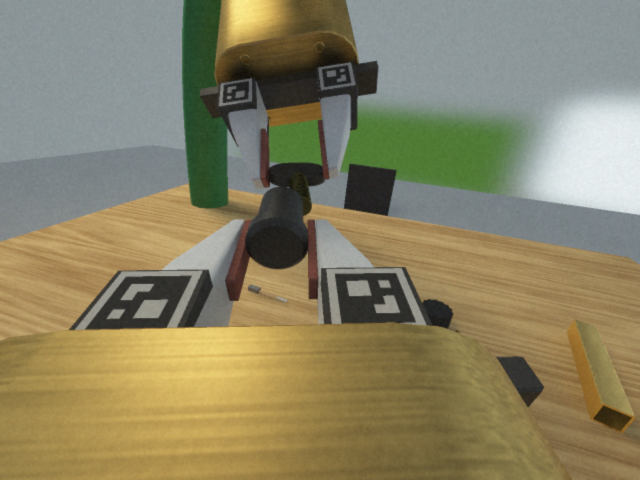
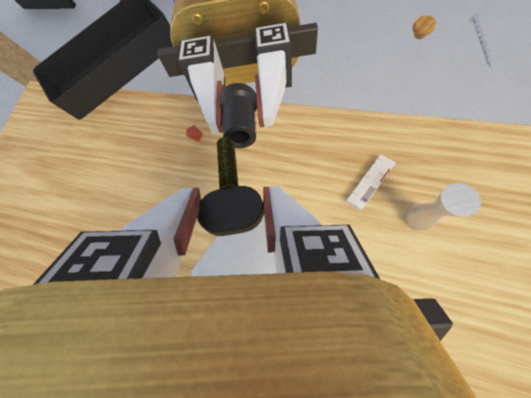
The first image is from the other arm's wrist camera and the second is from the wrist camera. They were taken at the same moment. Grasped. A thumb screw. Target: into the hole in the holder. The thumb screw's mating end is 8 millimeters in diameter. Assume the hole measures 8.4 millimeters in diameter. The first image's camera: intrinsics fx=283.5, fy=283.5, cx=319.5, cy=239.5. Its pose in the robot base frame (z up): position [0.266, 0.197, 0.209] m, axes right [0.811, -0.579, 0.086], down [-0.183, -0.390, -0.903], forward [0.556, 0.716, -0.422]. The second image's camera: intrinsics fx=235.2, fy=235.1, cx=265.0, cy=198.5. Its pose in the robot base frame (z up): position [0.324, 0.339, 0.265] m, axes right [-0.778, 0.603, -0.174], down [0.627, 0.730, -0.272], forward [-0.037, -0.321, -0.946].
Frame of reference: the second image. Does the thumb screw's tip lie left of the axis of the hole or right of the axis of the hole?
left

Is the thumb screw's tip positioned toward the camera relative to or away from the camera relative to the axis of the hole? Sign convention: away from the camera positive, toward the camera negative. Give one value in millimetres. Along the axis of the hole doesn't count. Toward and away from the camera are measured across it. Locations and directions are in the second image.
2
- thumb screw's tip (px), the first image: (301, 207)
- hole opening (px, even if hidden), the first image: (282, 205)
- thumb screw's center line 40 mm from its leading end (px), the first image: (296, 168)
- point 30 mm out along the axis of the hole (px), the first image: (286, 173)
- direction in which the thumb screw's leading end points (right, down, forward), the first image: [0.11, 0.55, -0.83]
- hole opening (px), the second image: (239, 138)
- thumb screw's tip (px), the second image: (225, 142)
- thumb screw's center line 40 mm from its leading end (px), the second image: (232, 229)
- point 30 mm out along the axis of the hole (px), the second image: (241, 200)
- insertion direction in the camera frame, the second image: [-0.07, -0.90, 0.43]
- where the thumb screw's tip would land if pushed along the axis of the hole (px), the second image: (225, 141)
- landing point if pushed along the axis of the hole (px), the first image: (301, 207)
